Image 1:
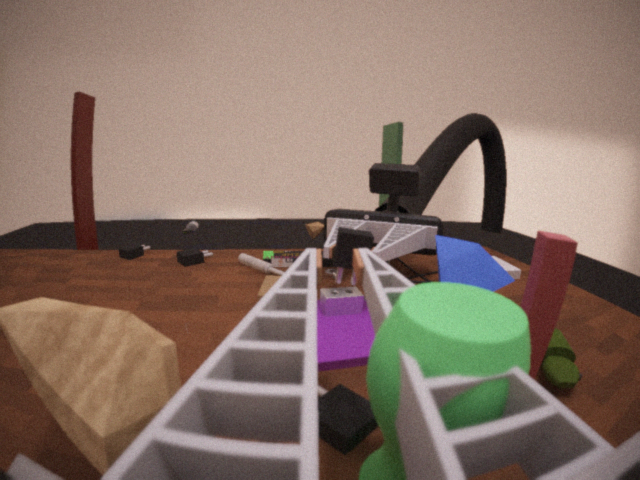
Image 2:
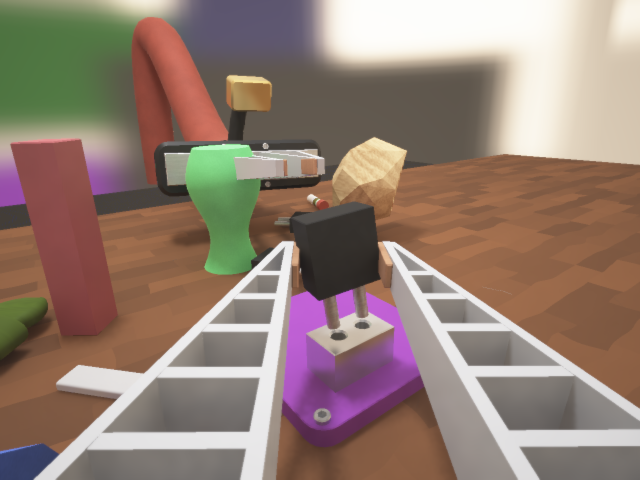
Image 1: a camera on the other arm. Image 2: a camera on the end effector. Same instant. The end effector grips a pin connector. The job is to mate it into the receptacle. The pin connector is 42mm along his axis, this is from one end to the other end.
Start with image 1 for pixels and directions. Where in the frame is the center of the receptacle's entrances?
(342, 291)
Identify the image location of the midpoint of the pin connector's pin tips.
(345, 282)
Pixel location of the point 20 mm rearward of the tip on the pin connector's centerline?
(350, 259)
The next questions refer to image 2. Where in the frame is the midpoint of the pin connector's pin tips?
(348, 320)
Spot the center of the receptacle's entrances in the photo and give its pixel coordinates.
(350, 329)
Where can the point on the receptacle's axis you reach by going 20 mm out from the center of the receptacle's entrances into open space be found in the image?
(350, 281)
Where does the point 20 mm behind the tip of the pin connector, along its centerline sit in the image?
(340, 270)
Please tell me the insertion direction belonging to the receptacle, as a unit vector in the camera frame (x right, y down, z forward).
[0.03, 0.95, 0.30]
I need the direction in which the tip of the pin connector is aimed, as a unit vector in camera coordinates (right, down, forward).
[0.16, 0.95, 0.28]
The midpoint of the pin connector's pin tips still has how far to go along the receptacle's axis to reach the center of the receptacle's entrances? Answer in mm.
6.3 mm
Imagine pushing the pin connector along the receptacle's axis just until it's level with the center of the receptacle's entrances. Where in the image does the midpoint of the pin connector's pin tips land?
(348, 335)
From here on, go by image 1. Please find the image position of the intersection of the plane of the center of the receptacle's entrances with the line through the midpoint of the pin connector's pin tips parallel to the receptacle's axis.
(345, 290)
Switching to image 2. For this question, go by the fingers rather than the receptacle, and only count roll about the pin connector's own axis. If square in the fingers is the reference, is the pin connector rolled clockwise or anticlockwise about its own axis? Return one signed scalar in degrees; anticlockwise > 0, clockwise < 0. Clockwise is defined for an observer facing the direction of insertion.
23
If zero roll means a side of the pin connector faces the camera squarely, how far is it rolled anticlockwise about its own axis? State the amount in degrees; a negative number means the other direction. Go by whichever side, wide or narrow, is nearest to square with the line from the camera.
24
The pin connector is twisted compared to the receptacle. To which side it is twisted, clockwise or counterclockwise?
Clockwise
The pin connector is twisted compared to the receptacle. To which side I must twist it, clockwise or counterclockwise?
Counterclockwise
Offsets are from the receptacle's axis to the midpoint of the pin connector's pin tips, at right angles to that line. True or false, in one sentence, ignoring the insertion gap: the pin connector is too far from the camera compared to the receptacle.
False, it is not too far from the camera.
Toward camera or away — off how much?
4.0 mm toward the camera.
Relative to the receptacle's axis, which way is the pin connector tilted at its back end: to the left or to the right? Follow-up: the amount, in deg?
Left, 8°
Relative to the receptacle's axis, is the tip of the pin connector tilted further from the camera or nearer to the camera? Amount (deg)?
Nearer, 1°
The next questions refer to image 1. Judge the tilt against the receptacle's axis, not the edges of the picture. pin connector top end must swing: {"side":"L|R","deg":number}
{"side":"L","deg":7}
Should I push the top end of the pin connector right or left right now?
Left
